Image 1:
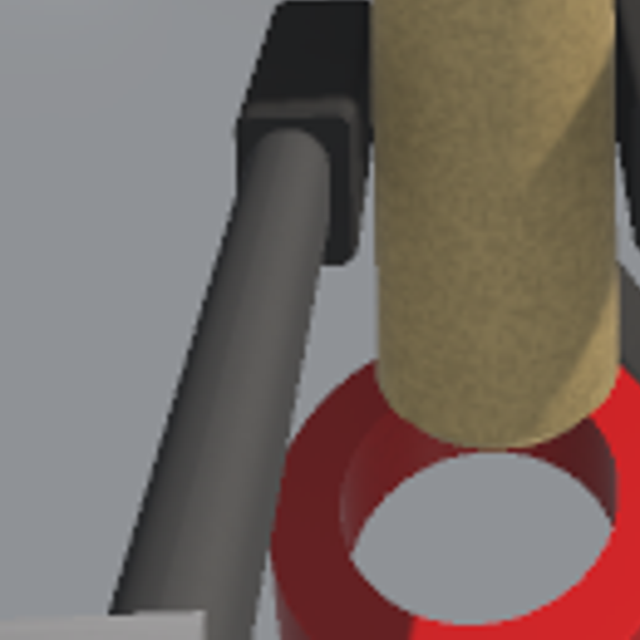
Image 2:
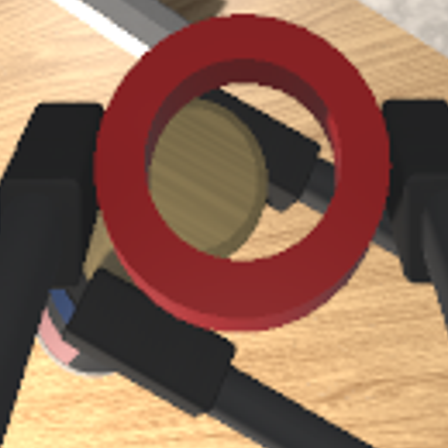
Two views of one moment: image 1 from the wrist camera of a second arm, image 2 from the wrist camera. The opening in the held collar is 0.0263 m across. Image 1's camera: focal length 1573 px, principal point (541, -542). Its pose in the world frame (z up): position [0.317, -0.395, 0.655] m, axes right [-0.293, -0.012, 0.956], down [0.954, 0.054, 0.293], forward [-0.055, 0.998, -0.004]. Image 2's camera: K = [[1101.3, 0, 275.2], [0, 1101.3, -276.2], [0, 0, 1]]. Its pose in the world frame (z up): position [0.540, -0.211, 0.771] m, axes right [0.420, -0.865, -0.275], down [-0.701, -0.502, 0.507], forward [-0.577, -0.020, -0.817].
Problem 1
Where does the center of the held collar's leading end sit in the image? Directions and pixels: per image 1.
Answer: (479, 489)
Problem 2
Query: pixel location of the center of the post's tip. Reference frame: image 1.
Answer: (498, 383)
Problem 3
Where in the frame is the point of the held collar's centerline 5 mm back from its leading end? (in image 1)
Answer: (482, 531)
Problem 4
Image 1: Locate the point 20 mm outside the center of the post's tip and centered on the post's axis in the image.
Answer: (501, 580)
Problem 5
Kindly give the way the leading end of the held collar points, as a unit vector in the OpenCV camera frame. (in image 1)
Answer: [-0.04, -0.97, -0.26]
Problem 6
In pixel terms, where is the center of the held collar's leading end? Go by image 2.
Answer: (242, 175)
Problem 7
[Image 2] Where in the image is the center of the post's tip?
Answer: (191, 177)
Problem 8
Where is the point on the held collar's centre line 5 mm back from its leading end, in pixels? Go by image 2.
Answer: (242, 164)
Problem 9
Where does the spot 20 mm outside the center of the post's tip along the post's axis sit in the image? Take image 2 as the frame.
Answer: (217, 142)
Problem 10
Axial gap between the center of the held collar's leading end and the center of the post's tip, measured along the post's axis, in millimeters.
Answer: 6.3 mm
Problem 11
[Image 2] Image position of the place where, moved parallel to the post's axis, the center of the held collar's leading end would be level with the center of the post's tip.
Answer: (233, 185)
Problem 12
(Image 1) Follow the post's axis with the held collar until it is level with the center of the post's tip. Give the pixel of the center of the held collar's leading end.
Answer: (478, 424)
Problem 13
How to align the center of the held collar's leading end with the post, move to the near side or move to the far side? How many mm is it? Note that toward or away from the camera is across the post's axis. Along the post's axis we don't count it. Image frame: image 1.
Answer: 6.1 mm to the far side
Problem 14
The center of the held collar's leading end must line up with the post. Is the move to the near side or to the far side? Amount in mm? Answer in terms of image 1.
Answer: 6.1 mm to the far side
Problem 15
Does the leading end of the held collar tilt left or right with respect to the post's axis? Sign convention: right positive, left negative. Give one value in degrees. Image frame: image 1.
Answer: -2
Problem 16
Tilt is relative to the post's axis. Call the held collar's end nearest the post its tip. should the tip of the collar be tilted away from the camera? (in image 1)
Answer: yes
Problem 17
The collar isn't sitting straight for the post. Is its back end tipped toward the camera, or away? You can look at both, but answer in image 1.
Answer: Away
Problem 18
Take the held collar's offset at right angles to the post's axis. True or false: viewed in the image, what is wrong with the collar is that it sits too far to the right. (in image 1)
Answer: False
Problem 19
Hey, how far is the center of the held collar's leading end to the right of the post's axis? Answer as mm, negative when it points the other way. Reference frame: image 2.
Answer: 6.3
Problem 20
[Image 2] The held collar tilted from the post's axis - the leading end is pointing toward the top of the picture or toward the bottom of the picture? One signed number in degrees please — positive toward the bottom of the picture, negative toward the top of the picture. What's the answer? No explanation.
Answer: 4
